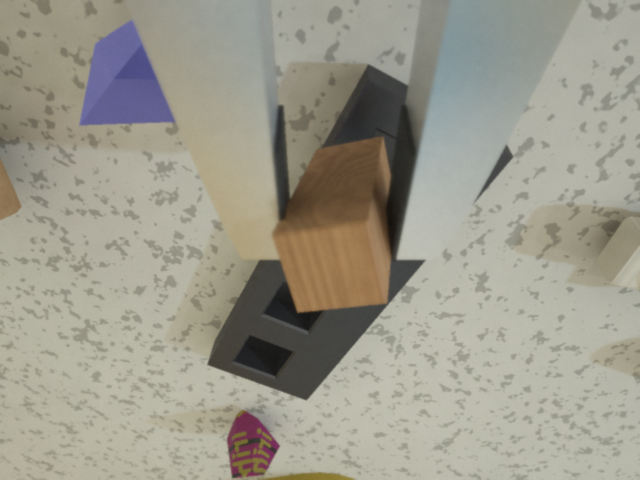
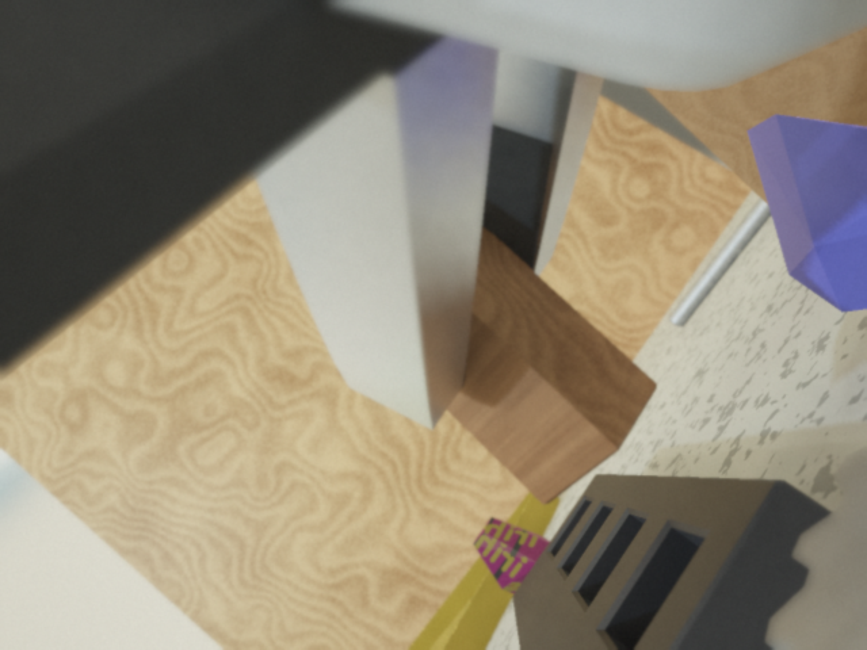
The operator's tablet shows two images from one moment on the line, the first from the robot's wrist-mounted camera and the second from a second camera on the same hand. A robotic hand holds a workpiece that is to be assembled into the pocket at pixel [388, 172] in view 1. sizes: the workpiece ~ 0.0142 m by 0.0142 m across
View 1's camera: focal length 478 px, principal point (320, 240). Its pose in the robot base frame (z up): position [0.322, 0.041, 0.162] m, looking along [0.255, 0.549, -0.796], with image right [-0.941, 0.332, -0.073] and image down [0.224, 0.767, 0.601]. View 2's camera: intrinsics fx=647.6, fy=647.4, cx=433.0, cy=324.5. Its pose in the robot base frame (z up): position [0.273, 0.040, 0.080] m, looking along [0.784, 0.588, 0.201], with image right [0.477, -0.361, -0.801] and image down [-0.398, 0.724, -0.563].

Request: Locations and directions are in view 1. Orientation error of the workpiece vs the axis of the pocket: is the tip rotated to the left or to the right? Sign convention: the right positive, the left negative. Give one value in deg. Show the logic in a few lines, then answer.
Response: Tip at (356, 173)
30 mm back along its center line: (337, 243)
If it were straight, that would be at (354, 263)
The difference has a component of 15.4 px to the left
At about 6.15 px/mm, that's 15.4 / 6.15 = 2.5 mm
Its back end leans asin(2.5 / 30) = 5° that way, so its tip points to the right
Answer: 5

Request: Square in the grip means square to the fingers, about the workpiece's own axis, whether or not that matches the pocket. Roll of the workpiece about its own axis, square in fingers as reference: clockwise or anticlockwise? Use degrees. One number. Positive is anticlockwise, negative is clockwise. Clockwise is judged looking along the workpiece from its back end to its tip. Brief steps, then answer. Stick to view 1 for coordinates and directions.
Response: Across its tip, its midline runs from (326, 179) to (387, 168)
Square in the fingers, that would run from (325, 171) to (388, 175)
So it's rolled about 14° anticlockwise
Answer: 14

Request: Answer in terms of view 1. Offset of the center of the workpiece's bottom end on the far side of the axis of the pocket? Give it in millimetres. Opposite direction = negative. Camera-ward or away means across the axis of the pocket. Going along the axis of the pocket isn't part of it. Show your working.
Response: View 1: tip at (356, 173), pocket at (388, 172)
View 2: tip at (602, 446), pocket at (647, 584)
Let g be the gap along the axis, d the offset away from view 1's camera, and s the offset to the right in view 1
s ≈ -7.3 mm
In view 1 it looks -0.4 mm out along the axis: 0.49 g + 0.87 d + 0.06 s = -0.4
In view 2 it looks 12.2 mm out along the axis: 0.97 g + 0.22 d - 0.14 s = 12.2
Solving: g = 13.2 mm, d = -7.4 mm
Answer: -7.4

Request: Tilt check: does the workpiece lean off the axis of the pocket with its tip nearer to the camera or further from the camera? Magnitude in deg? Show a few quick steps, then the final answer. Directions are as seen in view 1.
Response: Tip at (356, 173)
30 mm back along its center line: (337, 243)
If it were straight, that would be at (354, 263)
The difference has a component of 19.1 px nearer to the camera
At about 4.82 px/mm, that's 19.1 / 4.82 = 4.0 mm
Its back end leans asin(4.0 / 30) = 8° that way, so its tip points further from the camera
Answer: further, 8 deg
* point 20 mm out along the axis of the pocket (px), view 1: (392, 218)
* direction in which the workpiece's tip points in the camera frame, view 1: [0.17, -0.49, 0.85]
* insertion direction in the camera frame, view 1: [0.07, -0.60, 0.80]
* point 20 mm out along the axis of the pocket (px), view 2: (507, 481)
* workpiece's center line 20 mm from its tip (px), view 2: (482, 332)
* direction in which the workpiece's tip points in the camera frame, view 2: [0.71, 0.68, -0.15]
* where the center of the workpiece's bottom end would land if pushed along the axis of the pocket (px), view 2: (700, 514)
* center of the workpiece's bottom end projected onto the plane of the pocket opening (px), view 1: (357, 146)
